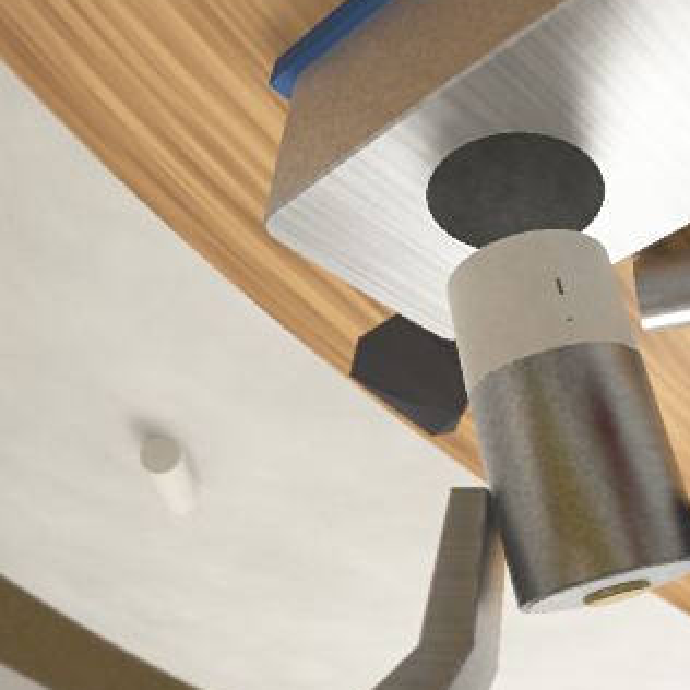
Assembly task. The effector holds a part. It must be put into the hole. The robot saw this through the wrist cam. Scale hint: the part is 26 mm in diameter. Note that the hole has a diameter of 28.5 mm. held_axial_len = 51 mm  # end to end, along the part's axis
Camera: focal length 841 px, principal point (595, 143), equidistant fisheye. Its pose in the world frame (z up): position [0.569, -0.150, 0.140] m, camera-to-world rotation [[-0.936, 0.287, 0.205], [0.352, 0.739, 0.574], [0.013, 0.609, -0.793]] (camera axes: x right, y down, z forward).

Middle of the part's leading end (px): (528, 275)
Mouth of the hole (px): (516, 197)
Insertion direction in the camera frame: [-0.10, -0.70, 0.71]
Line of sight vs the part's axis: 60 degrees
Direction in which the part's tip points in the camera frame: [-0.26, -0.75, 0.60]
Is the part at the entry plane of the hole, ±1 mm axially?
No
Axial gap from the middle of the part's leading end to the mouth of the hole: 10.6 mm
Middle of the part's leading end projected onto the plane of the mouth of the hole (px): (524, 224)
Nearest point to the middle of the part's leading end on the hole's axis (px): (519, 250)
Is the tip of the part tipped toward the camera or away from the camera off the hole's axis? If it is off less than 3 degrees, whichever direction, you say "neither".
Toward
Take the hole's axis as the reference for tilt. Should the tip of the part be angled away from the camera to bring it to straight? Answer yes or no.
yes
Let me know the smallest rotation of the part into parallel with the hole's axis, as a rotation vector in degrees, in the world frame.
[9, 6, -1]
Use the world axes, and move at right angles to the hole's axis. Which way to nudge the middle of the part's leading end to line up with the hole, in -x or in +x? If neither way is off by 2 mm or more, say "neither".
neither
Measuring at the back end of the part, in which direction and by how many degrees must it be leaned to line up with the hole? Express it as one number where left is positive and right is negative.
+10°
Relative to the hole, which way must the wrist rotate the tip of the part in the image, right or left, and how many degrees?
Right, 10 degrees
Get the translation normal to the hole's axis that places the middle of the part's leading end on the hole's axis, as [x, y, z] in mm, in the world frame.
[-1.4, -6.4, 0.9]
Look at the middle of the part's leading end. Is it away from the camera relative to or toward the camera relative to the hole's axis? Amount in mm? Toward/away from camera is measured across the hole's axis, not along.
Away, 6.6 mm
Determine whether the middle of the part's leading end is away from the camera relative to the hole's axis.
Yes
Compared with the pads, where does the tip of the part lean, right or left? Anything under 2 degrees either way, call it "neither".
Left
